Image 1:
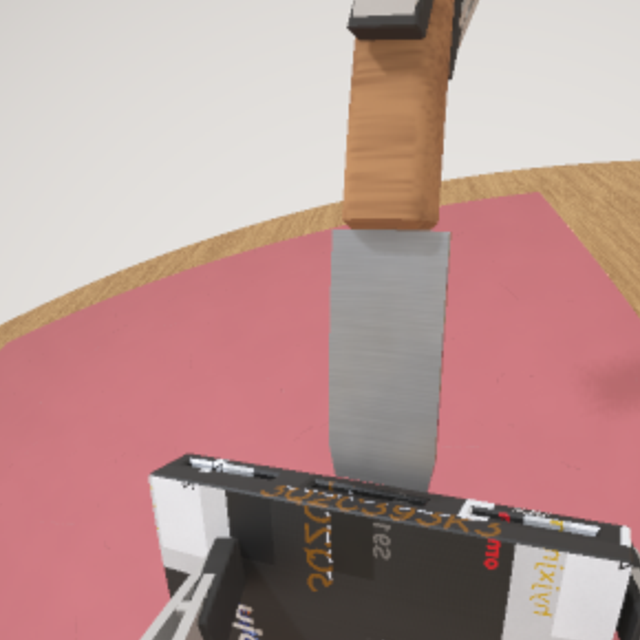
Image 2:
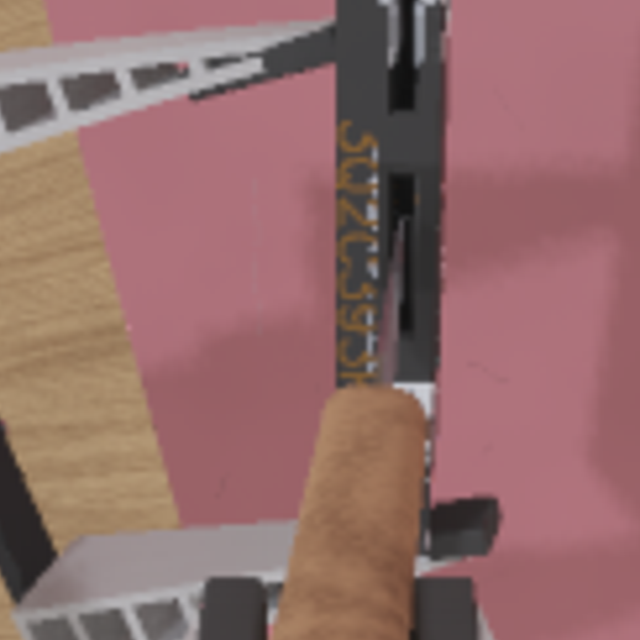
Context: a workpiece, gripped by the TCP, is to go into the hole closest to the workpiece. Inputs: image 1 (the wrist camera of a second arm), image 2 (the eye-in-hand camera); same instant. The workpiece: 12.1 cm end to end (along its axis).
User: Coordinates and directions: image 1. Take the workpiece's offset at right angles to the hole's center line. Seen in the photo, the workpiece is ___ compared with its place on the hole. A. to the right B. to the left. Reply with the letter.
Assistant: A
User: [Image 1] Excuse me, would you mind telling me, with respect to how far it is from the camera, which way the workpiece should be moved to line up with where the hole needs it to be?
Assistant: Farther from the camera
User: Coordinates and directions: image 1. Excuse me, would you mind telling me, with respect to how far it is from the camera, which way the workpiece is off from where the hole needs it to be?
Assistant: Too near the camera
